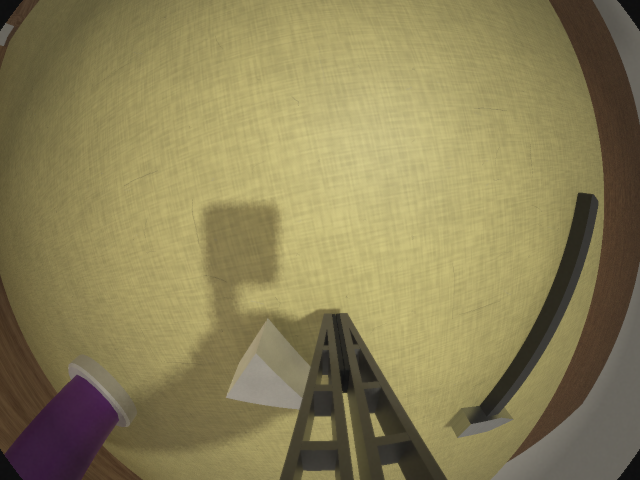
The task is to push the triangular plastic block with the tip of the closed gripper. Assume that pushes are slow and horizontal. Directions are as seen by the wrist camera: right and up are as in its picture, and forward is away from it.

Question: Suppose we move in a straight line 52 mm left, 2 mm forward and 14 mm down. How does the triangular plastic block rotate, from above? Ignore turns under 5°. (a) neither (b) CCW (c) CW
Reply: b
